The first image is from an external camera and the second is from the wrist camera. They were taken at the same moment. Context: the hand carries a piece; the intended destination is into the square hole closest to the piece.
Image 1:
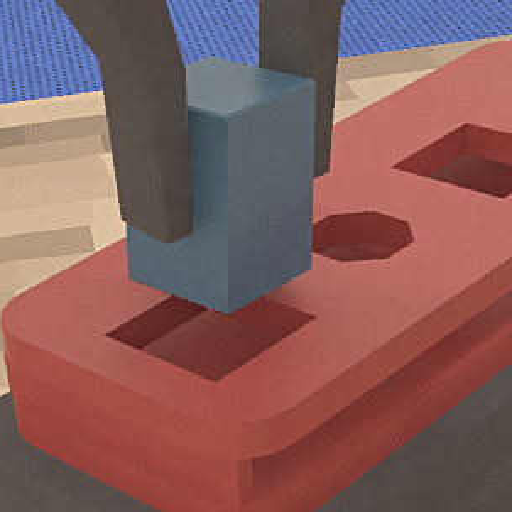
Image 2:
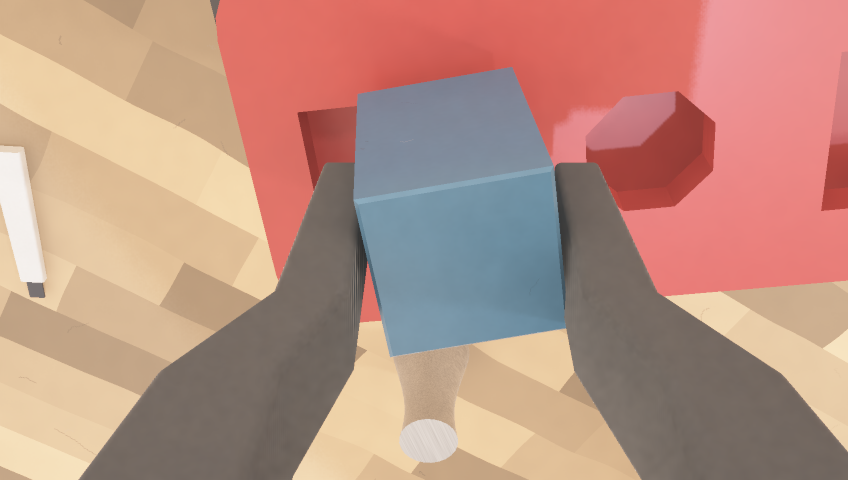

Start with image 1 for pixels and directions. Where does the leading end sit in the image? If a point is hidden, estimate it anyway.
x=220, y=275
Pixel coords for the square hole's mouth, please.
x=210, y=326
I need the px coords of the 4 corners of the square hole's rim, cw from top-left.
x=103, y=335, x=205, y=275, x=317, y=316, x=215, y=382
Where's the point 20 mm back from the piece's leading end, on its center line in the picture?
x=218, y=151
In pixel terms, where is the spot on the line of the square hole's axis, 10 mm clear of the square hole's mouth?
x=205, y=266
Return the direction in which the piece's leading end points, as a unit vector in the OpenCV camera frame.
[0.04, 0.85, 0.52]
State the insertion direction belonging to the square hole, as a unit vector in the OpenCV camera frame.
[0.10, 0.82, 0.57]
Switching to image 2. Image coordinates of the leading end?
x=445, y=149
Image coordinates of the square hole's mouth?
x=392, y=179
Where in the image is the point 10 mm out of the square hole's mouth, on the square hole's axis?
x=388, y=213
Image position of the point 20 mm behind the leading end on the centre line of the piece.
x=458, y=222
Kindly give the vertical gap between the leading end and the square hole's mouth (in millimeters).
3.3
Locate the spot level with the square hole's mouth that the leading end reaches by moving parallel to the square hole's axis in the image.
x=446, y=139
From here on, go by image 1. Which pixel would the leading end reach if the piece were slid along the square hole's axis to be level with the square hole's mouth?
x=221, y=294
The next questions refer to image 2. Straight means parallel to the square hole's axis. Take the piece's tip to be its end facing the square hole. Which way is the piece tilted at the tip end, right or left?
Left
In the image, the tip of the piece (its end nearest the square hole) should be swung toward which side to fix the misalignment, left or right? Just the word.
right
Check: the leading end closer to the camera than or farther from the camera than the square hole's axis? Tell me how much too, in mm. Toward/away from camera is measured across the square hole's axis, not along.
6.6 mm closer
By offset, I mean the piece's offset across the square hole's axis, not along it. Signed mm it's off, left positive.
-7.1 mm
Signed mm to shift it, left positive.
7.1 mm
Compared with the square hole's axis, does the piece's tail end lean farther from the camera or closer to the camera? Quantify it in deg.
1 deg closer
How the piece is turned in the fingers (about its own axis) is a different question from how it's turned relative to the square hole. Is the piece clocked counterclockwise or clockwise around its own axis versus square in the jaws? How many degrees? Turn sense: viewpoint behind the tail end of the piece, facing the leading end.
9 deg counterclockwise
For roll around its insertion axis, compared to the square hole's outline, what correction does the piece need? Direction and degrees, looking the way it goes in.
Clockwise 2°
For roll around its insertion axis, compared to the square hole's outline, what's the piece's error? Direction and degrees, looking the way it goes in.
Counterclockwise 2°
